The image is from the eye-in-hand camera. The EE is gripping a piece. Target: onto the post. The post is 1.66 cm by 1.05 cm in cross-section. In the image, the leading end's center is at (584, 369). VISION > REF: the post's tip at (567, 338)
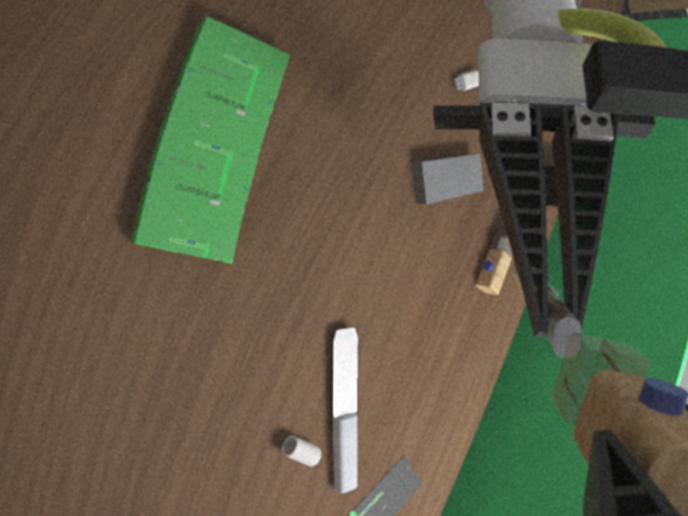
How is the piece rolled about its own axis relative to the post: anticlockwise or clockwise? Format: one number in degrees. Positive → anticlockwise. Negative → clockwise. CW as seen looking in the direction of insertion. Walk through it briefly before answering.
Across its leading end, its midline runs from (574, 401) to (594, 336)
Matched to the post, that would run from (581, 402) to (587, 335)
So it's rolled about 12° clockwise
Answer: -12
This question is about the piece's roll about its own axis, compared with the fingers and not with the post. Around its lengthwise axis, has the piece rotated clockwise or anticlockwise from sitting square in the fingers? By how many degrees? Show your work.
Across its leading end, its midline runs from (574, 401) to (594, 336)
Square in the fingers, that would run from (581, 402) to (587, 335)
So it's rolled about 12° clockwise
Answer: Clockwise, 12 degrees
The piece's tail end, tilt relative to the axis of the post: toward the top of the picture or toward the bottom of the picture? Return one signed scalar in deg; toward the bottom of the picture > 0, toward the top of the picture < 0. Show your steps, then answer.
Leading end at (584, 369)
50 mm back along its center line: (636, 438)
If it were straight, that would be at (630, 446)
The difference has a component of 7.3 px toward the top of the picture
At about 3.82 px/mm, that's 7.3 / 3.82 = 1.9 mm
Its tail end leans asin(1.9 / 50) = 2° that way, so its leading end points toward the bottom of the picture
Answer: -2
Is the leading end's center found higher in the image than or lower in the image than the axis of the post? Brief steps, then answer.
Leading end at (584, 369), post at (567, 338)
Gap along the axis ≈ 29.7 mm
Pushed straight on, it lands at (567, 342)
Its miss has a component of 4.1 px toward the bottom of the picture
Scale that way ≈ 2.5 px/mm
Offset = 4.1 / 2.5 = 1.6 mm
Answer: Lower
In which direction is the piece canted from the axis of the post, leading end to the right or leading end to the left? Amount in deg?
Left, 1 degree
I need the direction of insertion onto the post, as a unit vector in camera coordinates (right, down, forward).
[0.08, -0.23, 0.97]
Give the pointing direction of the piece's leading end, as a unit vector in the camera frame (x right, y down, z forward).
[0.05, -0.19, 0.98]
